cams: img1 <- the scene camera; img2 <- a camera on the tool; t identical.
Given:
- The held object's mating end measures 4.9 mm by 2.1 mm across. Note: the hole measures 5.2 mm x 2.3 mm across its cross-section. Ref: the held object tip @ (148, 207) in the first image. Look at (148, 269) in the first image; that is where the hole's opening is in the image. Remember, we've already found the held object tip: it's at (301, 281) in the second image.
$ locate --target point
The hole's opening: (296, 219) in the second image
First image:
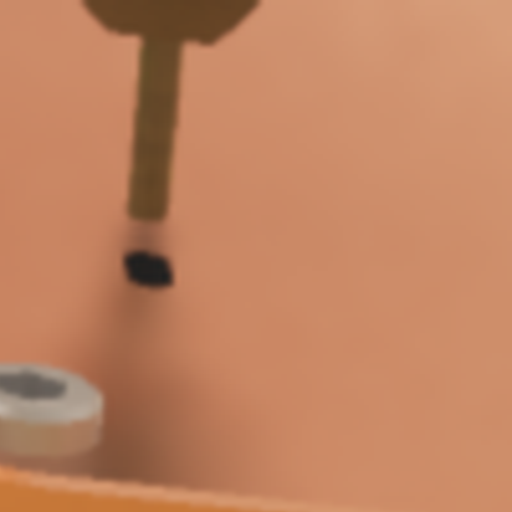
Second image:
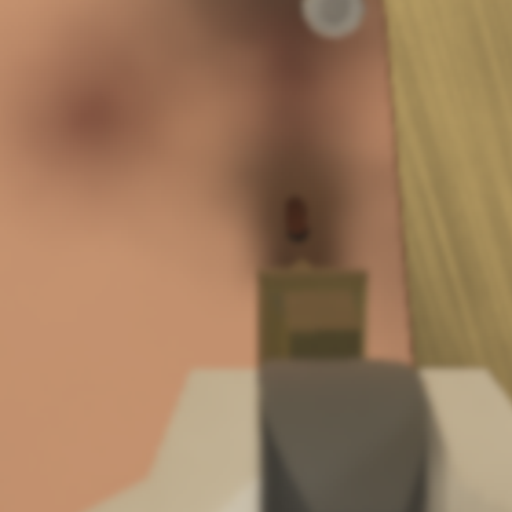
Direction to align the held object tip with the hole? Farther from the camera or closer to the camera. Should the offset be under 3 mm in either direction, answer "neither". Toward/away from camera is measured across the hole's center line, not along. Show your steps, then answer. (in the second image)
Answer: The second image: leading end at (301, 281), hole at (296, 219)
The first image: leading end at (148, 207), hole at (148, 269)
Let g be the gap along the axis, d the offset away from the second image's camera, and s the offset to the right in the second image
s ≈ -0.3 mm
In the second image it looks 6.7 mm out along the axis: 0.27 g + 0.96 d = 6.7
In the first image it looks 2.9 mm out along the axis: 0.95 g + 0.31 d - 0.03 s = 2.9
Solving: g = 0.8 mm, d = 6.7 mm
Final answer: Closer
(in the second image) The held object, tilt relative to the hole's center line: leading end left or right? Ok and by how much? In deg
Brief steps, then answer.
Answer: Leading end at (301, 281)
50 mm back along its center line: (346, 504)
If it were straight, that would be at (328, 503)
The difference has a component of 18.3 px right
At about 14.08 px/mm, that's 18.3 / 14.08 = 1.3 mm
Its back end leans asin(1.3 / 50) = 1° that way, so its leading end points left
Final answer: 1° left
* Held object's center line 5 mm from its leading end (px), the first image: (157, 106)
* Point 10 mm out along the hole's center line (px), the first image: (172, 61)
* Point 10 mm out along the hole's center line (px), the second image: (299, 246)
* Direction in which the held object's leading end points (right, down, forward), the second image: [-0.03, -0.15, 0.99]
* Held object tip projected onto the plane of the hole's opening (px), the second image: (300, 279)
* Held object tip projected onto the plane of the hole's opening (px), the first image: (146, 225)
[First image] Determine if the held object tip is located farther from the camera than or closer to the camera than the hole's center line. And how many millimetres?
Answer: 6.7 mm farther
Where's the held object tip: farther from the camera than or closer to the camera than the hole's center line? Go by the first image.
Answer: Farther
